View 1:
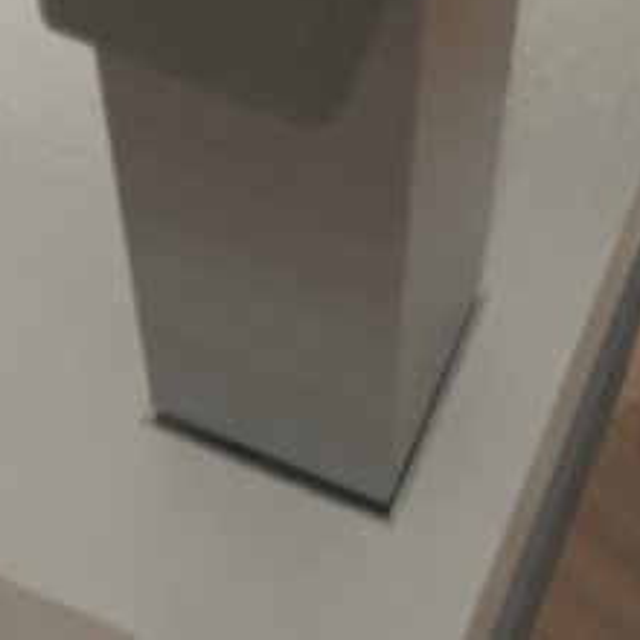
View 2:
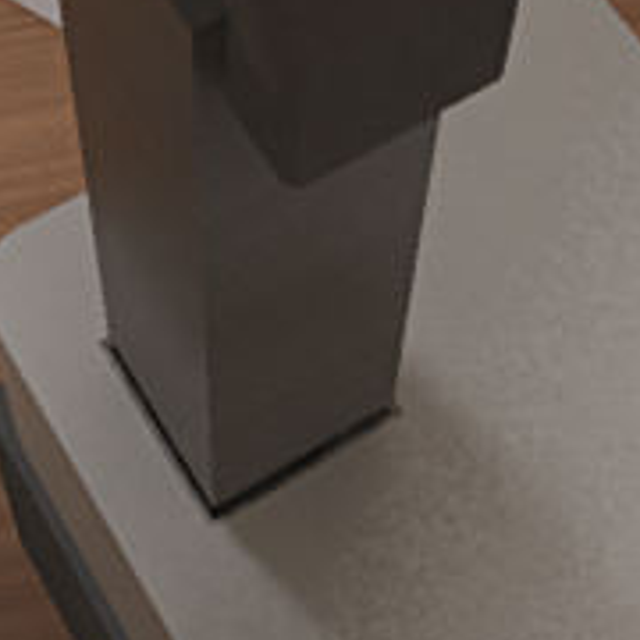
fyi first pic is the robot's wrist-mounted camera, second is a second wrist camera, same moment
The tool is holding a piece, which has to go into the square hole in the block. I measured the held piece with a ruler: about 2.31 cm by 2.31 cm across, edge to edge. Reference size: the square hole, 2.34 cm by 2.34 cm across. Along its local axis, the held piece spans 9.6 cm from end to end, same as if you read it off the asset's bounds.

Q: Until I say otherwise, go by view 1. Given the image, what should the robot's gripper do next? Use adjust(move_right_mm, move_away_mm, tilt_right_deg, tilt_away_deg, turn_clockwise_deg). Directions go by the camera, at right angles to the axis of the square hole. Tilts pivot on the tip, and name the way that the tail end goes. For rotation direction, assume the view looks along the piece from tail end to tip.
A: adjust(0.0, 0.0, 0, 0, 0)
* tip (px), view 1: [319, 341]
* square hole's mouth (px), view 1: [319, 354]
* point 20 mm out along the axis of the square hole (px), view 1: [318, 263]
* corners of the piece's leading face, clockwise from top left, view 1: [255, 191], [481, 280], [388, 504], [151, 405]
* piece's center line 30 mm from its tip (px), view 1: [319, 199]
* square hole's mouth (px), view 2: [249, 377]
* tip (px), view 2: [249, 367]
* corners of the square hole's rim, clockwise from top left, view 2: [108, 344], [282, 247], [393, 410], [213, 518]
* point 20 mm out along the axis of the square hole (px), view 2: [250, 304]
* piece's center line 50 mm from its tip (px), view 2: [249, 151]
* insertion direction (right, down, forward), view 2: [0.00, 0.56, 0.83]
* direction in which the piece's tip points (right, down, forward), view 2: [0.00, 0.56, 0.83]
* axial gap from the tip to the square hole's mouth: 3.0 mm
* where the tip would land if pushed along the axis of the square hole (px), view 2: [249, 377]
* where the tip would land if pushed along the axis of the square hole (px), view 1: [319, 354]
